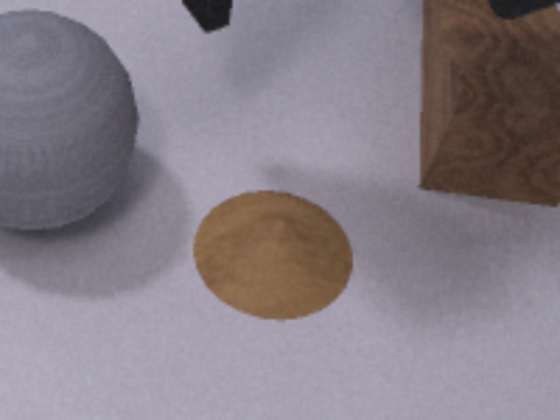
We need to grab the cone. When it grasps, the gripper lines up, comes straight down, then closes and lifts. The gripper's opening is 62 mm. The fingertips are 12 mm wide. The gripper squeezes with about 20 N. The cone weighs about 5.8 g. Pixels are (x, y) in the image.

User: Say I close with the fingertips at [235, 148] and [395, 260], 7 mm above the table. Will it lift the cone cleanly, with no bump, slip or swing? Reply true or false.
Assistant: false
